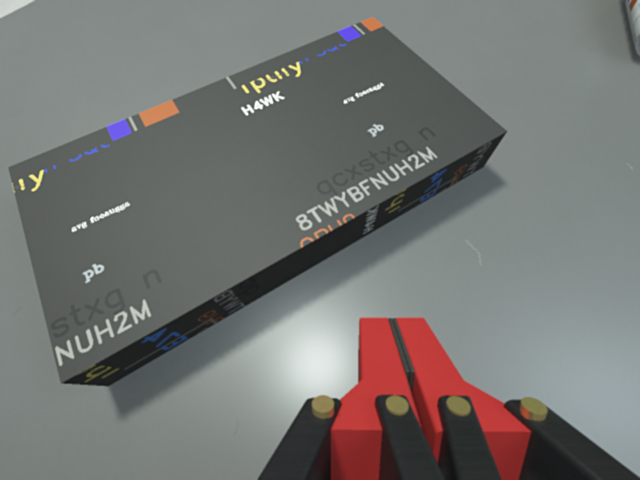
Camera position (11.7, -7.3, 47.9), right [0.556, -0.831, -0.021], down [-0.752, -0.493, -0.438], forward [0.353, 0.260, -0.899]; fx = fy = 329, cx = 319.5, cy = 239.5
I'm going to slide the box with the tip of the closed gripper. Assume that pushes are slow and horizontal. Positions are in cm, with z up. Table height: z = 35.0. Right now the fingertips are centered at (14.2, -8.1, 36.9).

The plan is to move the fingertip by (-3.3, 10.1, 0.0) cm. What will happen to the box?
It slides, and turns clockwise by about 20° (seen from above).

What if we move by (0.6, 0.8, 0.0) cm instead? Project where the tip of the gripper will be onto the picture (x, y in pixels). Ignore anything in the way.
(377, 312)

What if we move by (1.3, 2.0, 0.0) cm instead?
(359, 277)

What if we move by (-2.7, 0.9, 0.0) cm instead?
(318, 402)

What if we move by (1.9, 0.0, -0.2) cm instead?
(415, 295)
